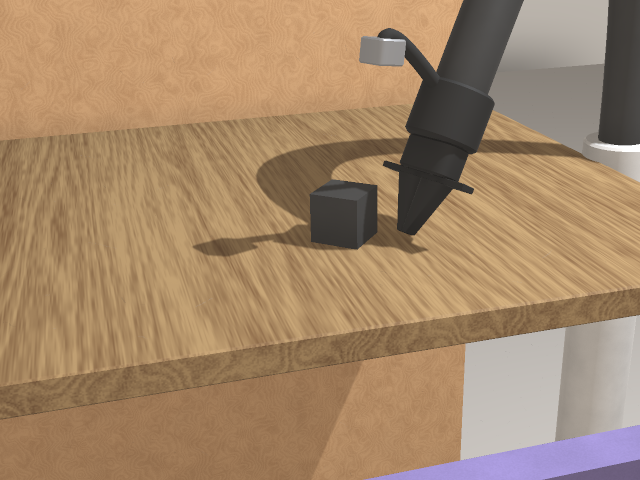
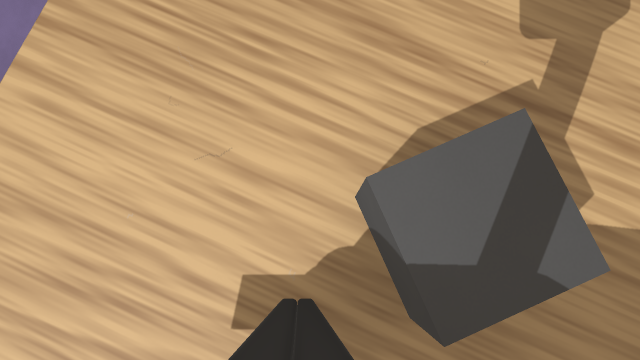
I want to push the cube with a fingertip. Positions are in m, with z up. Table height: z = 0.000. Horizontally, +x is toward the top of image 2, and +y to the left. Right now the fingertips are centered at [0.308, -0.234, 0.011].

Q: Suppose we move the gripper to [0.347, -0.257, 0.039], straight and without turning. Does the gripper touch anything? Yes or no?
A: Yes

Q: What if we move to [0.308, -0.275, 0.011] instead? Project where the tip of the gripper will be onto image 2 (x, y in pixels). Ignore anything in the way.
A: [414, 316]

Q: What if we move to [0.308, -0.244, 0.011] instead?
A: [326, 318]
